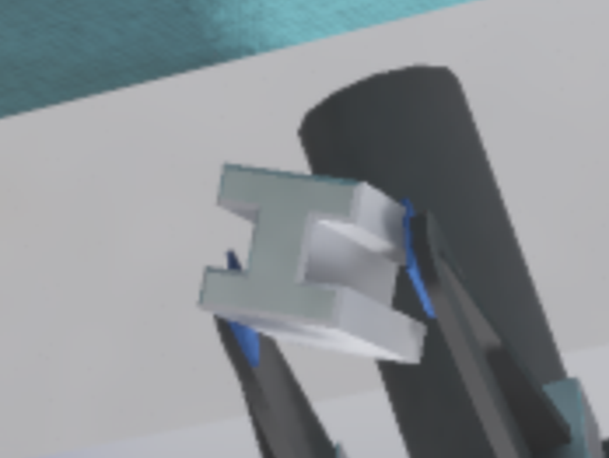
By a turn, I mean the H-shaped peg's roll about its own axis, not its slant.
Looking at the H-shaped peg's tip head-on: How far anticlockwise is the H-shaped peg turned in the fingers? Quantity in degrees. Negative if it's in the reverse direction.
-24
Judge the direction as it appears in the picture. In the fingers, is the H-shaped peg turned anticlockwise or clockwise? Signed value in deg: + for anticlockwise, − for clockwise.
-24
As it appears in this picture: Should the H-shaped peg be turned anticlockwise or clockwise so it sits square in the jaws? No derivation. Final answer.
anticlockwise
